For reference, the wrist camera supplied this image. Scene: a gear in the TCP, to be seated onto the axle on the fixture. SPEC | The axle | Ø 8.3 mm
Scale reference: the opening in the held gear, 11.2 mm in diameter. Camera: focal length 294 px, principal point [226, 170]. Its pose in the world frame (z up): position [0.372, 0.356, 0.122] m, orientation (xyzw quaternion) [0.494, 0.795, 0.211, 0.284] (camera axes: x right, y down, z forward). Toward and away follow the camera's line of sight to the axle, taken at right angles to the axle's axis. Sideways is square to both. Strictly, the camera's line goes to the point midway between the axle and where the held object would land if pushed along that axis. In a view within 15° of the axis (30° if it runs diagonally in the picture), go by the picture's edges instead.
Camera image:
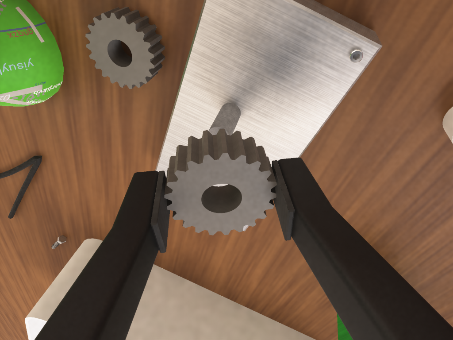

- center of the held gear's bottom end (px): [219, 172]
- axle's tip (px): [218, 137]
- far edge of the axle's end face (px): [214, 145]
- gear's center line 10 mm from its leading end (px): [221, 195]
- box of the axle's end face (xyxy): [207, 126, 229, 146]
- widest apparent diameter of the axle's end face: 24 px
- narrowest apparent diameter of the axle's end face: 19 px
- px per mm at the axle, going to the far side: 2.3
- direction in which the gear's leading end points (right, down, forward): [-0.08, -0.63, 0.78]
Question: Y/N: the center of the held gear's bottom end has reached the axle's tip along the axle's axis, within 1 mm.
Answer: no
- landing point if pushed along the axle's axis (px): [233, 138]
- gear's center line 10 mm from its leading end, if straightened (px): [209, 195]
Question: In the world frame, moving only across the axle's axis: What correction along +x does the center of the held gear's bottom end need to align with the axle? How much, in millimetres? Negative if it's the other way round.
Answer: 2
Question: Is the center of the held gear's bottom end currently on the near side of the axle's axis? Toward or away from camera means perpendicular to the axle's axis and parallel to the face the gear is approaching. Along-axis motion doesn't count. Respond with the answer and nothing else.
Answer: yes
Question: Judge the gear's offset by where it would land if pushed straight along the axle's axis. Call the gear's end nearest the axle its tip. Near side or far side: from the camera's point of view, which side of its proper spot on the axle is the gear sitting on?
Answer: Near side
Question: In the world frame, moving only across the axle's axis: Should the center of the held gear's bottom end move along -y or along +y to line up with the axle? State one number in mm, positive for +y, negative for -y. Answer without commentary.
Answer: -5
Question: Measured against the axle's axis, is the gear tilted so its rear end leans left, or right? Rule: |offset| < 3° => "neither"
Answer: right
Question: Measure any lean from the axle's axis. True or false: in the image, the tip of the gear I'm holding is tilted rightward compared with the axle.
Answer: False
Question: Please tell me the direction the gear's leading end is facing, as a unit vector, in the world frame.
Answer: [0.12, -0.29, -0.95]
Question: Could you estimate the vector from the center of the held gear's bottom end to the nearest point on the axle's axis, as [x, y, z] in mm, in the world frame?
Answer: [2.1, -5.1, 0.0]
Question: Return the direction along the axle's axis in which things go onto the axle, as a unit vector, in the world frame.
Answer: [0.00, 0.00, -1.00]
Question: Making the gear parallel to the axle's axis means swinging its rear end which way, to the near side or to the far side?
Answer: far side
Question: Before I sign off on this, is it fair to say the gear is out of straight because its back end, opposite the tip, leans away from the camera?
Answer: No
